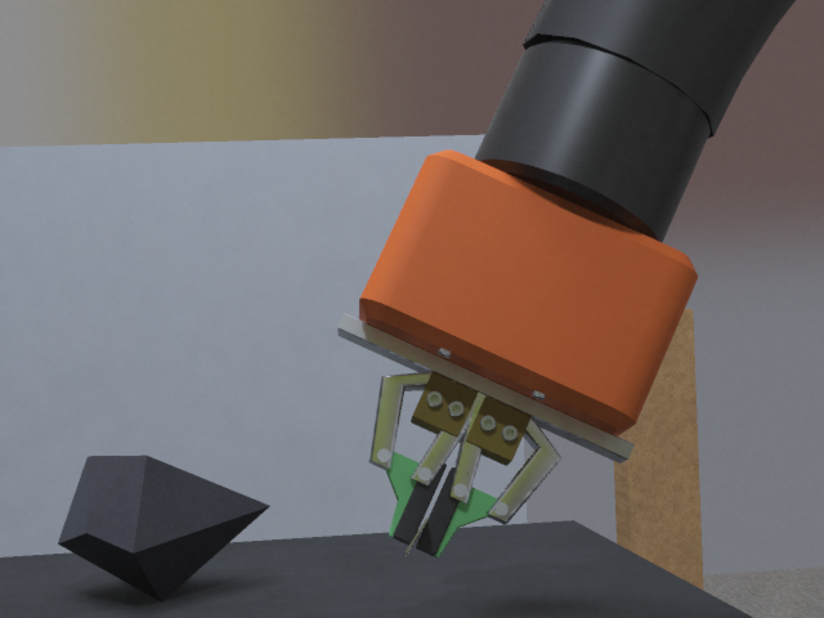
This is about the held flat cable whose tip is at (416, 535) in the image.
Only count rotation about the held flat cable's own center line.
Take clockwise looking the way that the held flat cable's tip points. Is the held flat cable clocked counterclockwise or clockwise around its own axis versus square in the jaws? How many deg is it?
8 degrees counterclockwise

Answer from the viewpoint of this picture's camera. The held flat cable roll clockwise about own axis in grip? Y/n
Yes
